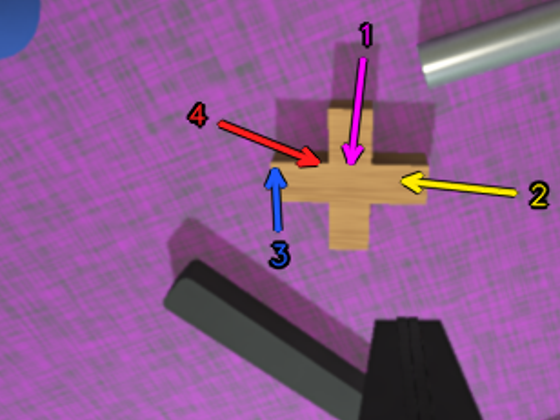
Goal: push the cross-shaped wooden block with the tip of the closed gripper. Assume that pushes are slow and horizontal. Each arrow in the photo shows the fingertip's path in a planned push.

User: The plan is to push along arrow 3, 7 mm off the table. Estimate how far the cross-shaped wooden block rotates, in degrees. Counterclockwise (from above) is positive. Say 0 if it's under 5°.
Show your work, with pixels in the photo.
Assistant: The push goes from (278, 229) to (275, 171).
In the photo, it goes mostly up.
The center of mass is at (350, 176).
The push's line passes left of the center of mass.
Pushing up, left of the center of mass, turns it clockwise.
Answer: -24
